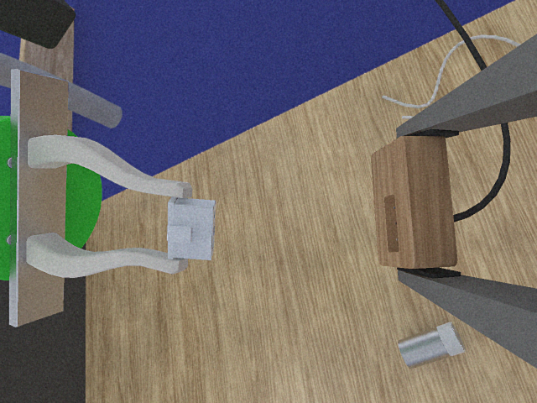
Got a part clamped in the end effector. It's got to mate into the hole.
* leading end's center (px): x=213, y=230
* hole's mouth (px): x=391, y=223
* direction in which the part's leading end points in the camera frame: [1.00, 0.08, 0.05]
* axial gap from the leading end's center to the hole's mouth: 66.5 mm
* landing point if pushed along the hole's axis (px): x=384, y=224
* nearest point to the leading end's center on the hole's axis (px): x=213, y=229

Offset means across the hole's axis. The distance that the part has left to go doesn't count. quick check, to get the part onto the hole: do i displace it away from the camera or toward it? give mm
toward the camera, 5.9 mm

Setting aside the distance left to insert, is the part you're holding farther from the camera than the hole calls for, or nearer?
Farther

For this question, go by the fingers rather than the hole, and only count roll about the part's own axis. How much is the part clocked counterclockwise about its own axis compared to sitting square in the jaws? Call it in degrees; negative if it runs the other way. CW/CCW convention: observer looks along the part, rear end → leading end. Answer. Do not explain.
-13

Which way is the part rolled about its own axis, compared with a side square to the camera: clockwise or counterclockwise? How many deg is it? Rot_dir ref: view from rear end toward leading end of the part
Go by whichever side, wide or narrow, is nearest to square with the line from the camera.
24° clockwise

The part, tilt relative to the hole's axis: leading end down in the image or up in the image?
down

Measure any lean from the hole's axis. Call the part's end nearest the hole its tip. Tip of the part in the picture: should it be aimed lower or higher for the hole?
higher

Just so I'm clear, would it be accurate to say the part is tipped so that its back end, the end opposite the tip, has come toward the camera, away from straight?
No

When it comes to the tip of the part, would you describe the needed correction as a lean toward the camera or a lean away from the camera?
Away

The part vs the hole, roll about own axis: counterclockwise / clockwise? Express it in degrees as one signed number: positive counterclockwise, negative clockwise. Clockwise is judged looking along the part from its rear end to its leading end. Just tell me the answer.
-27
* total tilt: 8°
